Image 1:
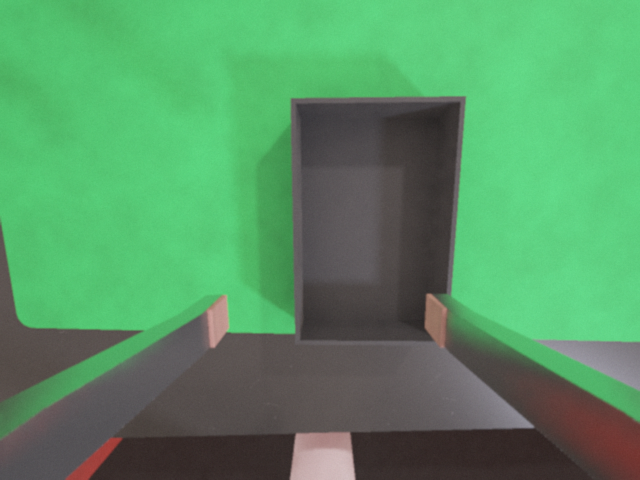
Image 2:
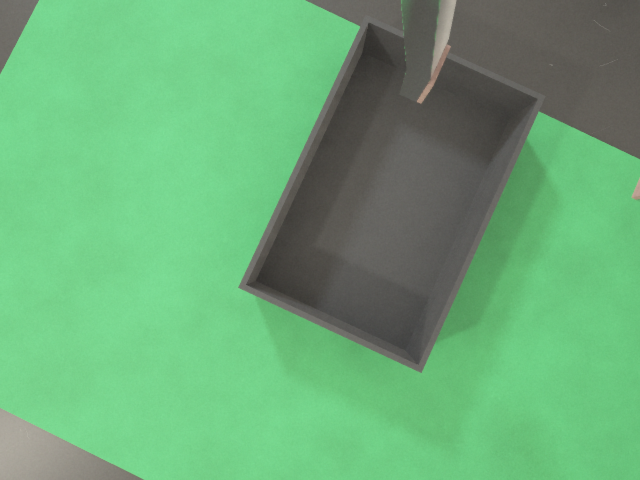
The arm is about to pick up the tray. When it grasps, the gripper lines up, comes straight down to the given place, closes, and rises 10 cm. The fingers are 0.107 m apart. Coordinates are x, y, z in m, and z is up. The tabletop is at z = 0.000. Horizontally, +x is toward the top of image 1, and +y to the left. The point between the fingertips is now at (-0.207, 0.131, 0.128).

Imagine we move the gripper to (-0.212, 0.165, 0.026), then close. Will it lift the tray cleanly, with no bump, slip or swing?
Yes
